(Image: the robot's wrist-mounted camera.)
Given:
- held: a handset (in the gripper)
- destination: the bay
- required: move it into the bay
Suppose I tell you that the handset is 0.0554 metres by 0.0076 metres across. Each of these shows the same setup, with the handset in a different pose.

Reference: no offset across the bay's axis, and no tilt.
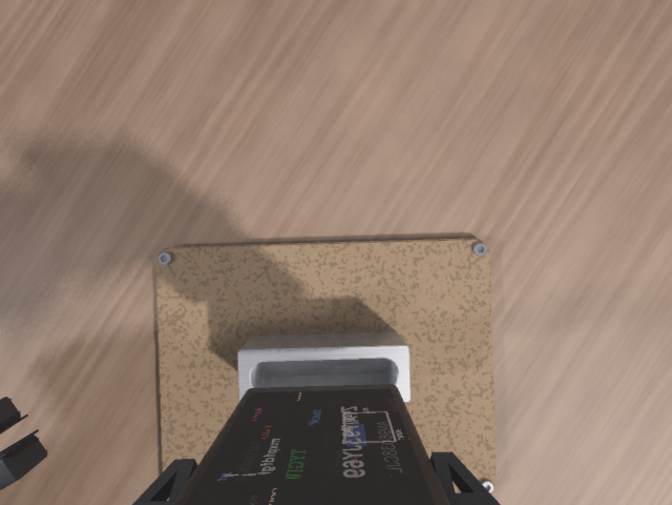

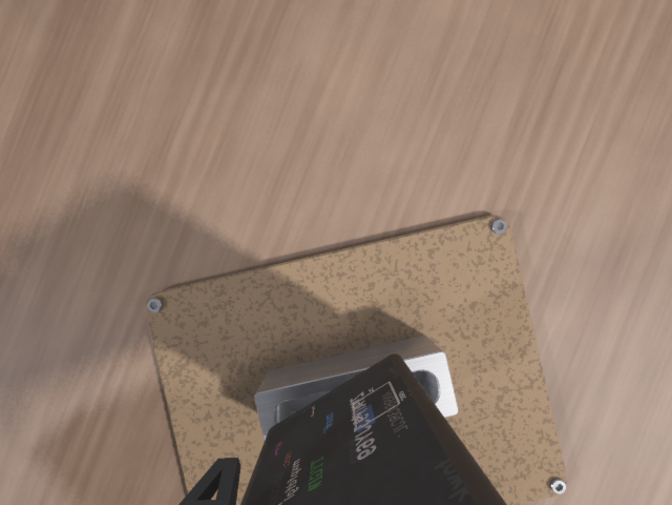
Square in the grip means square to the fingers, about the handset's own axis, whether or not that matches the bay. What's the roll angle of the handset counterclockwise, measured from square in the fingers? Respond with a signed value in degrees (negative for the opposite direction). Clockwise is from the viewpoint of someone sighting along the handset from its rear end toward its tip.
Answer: 29
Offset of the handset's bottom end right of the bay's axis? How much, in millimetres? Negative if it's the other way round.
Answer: -6.9

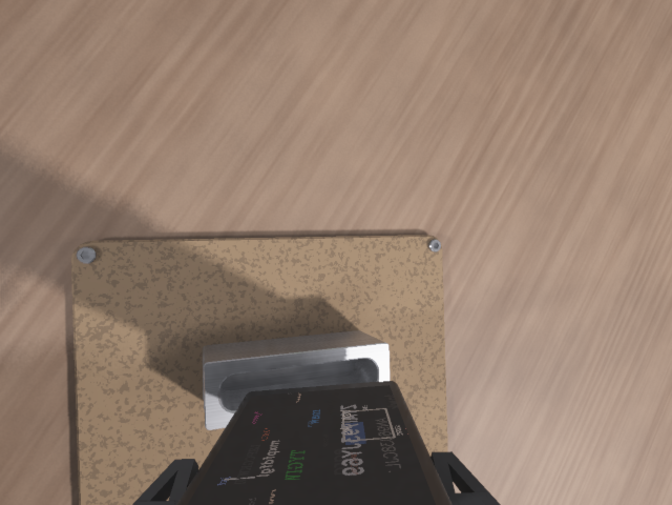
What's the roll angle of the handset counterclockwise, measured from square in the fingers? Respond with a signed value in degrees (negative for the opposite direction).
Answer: 3
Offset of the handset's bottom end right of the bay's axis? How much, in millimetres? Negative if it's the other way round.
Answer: 4.2

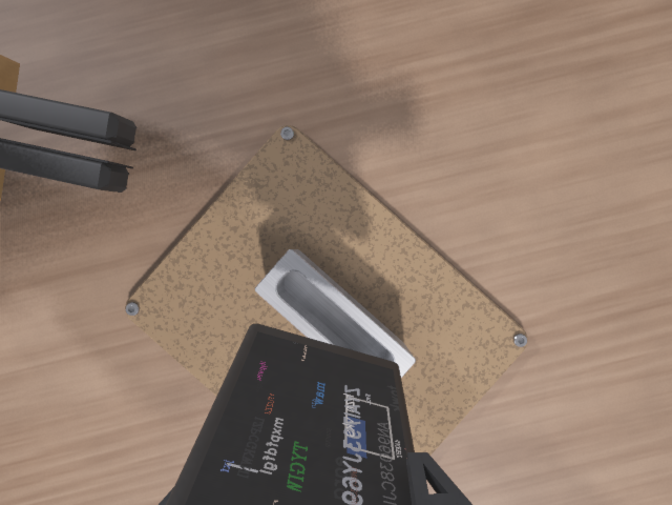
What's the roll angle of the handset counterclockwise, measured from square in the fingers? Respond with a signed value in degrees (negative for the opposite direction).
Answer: -18
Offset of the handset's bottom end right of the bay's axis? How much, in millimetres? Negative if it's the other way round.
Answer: -3.8

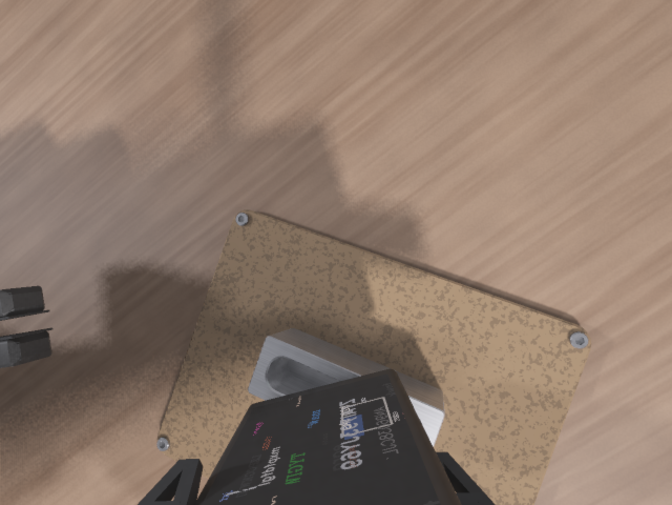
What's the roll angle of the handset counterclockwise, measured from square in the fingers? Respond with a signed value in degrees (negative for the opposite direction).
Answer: 13
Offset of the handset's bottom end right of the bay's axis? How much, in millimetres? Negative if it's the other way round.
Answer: -4.8

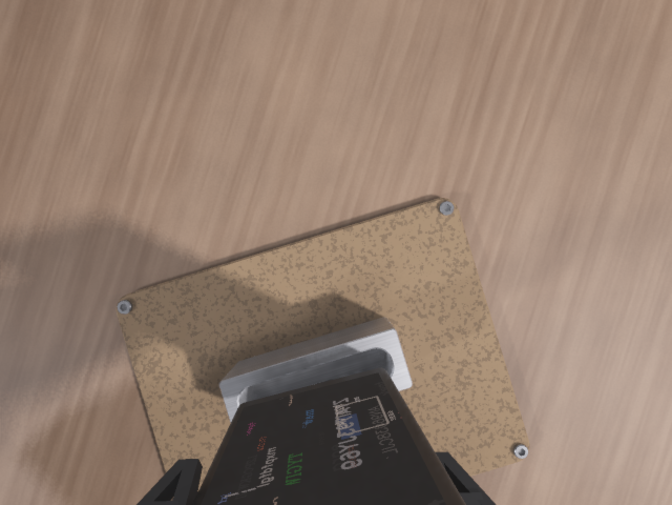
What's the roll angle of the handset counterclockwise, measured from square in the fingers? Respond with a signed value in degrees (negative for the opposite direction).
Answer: 12
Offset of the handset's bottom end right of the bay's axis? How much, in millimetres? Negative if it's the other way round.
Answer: 0.1

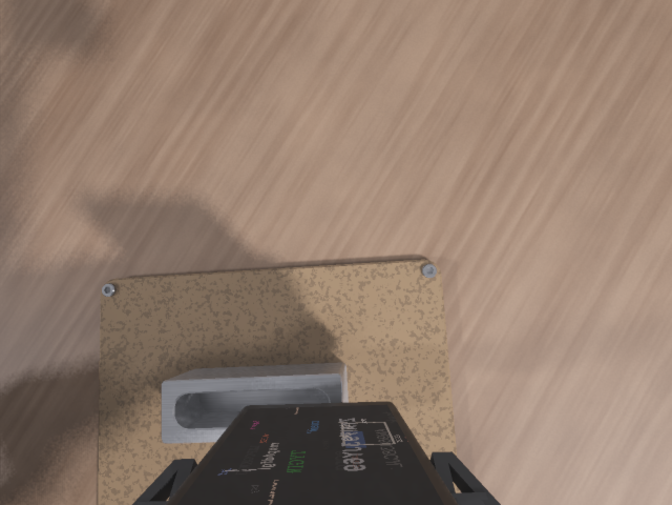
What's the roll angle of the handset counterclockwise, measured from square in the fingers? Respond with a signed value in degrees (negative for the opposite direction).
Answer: 0
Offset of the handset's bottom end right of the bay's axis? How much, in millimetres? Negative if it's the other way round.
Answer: 27.7

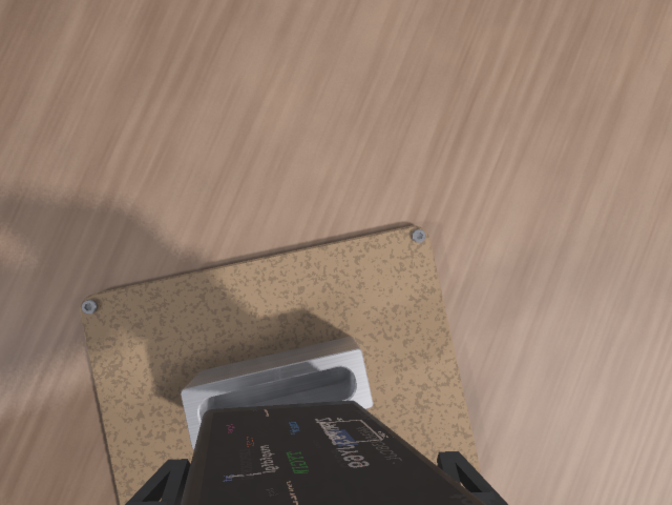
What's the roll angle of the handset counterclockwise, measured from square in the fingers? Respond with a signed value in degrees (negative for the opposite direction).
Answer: -2
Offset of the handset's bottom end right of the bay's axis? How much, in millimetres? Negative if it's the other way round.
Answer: 3.3
